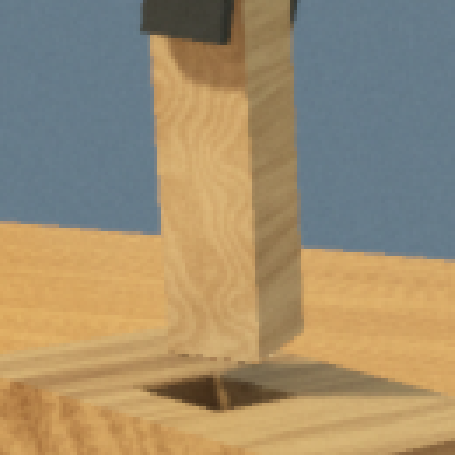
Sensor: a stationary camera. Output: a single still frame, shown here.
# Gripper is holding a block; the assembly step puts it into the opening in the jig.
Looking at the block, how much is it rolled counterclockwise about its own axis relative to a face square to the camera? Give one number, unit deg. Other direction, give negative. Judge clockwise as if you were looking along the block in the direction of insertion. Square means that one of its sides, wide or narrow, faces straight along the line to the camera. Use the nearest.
-27.4

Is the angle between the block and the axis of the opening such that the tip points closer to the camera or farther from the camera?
Farther

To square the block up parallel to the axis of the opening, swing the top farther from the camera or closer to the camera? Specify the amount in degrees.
Farther, 6.6 degrees

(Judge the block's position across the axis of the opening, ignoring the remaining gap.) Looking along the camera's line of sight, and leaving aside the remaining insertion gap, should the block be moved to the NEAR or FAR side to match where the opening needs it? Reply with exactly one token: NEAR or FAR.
NEAR

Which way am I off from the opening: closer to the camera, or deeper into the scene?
Deeper into the scene.

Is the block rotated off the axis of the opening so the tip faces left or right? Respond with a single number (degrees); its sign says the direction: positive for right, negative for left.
5.9

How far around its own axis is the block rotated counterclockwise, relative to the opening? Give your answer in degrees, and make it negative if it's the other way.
17.3

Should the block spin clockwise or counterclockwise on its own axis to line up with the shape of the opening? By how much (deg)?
Clockwise, 17.3 degrees
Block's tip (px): [236, 342]
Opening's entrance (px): [216, 391]
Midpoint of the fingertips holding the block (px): [216, 41]
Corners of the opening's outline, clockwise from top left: [138, 387], [215, 373], [294, 395], [217, 410]
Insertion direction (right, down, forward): [-0.06, 0.96, 0.26]
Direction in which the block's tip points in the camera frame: [0.05, 0.93, 0.37]
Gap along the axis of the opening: 9 mm
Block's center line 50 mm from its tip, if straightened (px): [249, 126]
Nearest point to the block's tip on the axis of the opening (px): [218, 354]
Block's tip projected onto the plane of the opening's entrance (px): [234, 379]
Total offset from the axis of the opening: 14 mm
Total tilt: 8.9 degrees
